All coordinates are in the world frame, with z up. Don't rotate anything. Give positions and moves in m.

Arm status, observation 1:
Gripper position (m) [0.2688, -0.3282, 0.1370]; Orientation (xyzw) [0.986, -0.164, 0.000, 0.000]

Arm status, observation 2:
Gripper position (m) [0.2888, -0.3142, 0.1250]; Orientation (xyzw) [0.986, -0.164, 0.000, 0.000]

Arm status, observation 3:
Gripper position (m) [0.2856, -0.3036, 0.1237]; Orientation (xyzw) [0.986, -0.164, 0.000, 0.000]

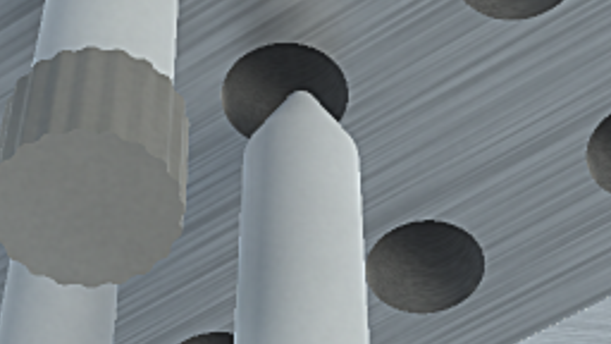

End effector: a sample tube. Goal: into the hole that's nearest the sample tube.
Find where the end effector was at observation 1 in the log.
[0.2688, -0.3282, 0.1370]
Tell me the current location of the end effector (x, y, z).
[0.2856, -0.3036, 0.1237]
